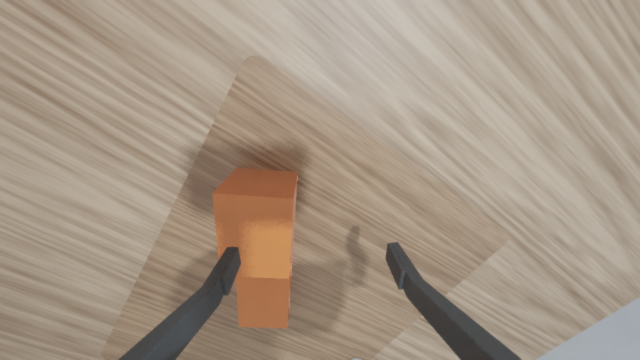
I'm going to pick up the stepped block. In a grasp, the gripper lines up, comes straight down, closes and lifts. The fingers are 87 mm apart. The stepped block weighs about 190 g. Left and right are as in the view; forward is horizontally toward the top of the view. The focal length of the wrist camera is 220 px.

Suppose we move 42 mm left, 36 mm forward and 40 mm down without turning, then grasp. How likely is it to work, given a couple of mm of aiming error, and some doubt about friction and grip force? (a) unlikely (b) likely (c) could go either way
c

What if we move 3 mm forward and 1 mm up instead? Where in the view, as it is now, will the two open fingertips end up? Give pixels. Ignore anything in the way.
(238, 252) and (387, 248)
